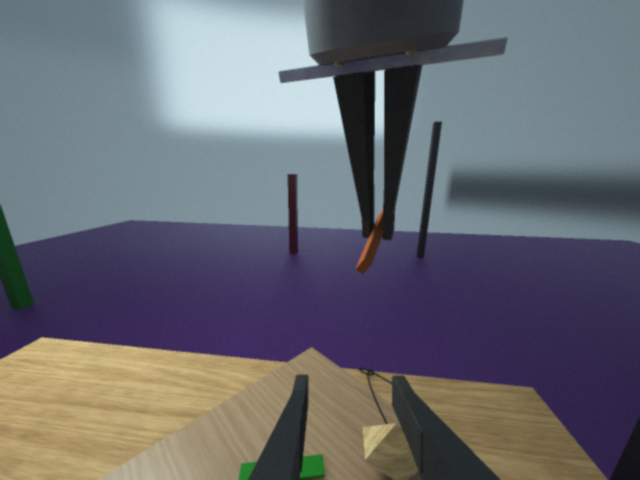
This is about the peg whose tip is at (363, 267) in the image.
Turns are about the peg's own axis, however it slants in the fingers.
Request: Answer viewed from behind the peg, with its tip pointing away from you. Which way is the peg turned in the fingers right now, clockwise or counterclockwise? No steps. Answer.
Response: Counterclockwise
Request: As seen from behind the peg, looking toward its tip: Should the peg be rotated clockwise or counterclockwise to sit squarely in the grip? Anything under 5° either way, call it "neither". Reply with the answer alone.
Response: Clockwise
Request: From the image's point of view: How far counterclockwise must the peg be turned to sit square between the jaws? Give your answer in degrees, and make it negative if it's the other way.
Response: 31.7
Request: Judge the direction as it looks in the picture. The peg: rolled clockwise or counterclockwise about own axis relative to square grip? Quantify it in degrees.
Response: 31.7° clockwise
